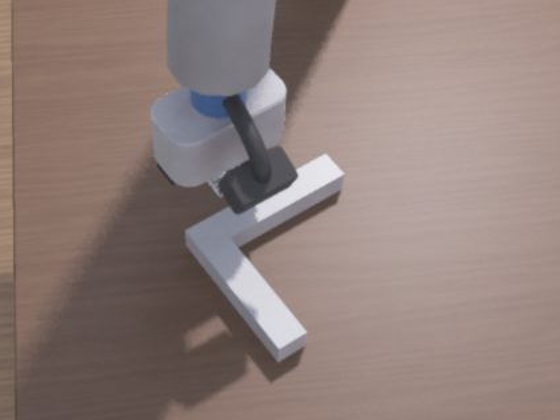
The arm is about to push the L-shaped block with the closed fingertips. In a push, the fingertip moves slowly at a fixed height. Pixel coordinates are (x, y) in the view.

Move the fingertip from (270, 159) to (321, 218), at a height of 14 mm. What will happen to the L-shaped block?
It slides, and turns clockwise by about 30° (seen from above).
